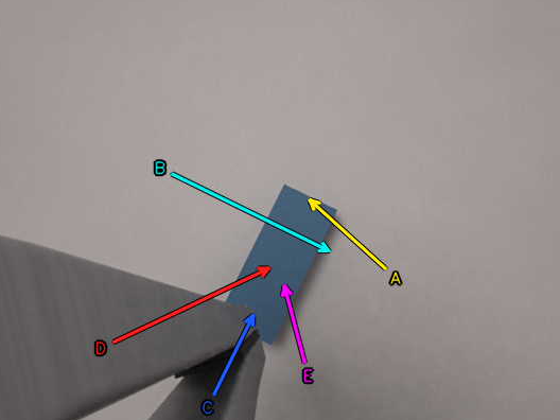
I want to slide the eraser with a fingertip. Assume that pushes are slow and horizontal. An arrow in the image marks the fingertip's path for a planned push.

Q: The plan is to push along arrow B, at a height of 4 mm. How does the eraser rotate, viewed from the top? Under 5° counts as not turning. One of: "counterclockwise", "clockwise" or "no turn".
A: clockwise
